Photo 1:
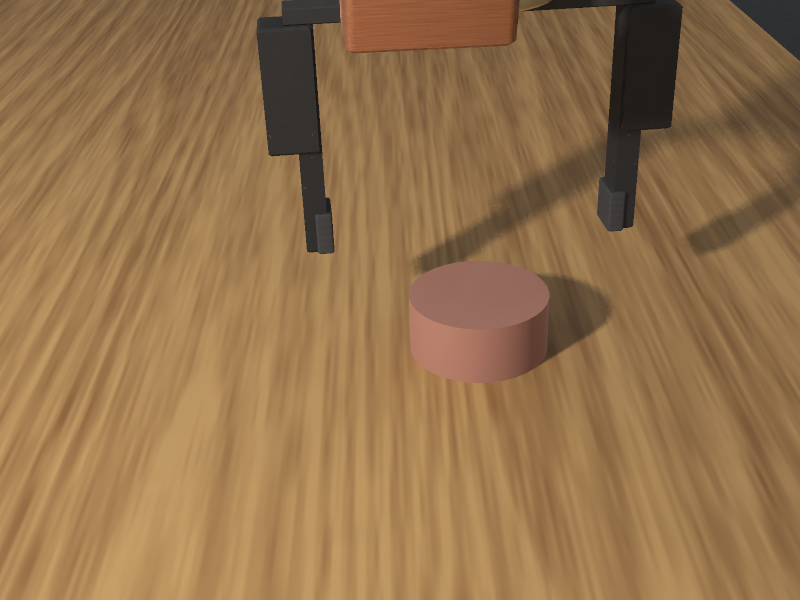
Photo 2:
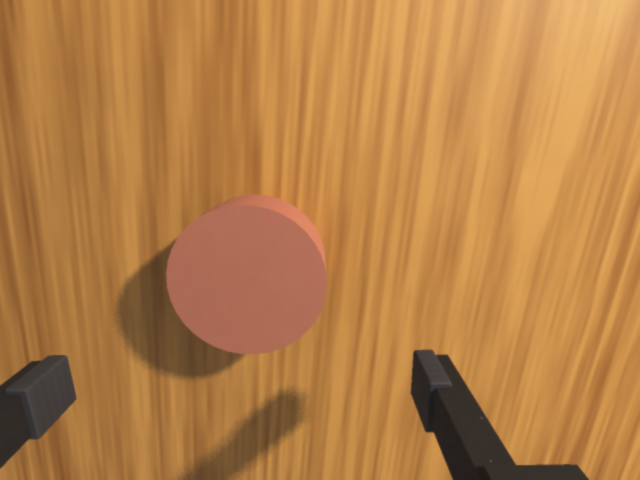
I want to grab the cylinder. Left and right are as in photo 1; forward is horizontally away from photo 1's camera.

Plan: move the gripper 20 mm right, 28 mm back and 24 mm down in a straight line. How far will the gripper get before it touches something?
All the way
